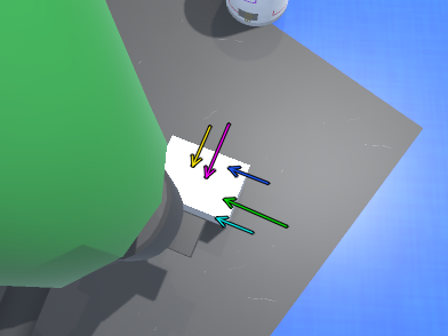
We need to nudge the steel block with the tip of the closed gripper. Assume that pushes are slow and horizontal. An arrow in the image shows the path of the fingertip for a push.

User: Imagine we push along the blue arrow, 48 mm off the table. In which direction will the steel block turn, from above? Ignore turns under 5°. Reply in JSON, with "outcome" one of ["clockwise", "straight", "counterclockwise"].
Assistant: {"outcome": "counterclockwise"}
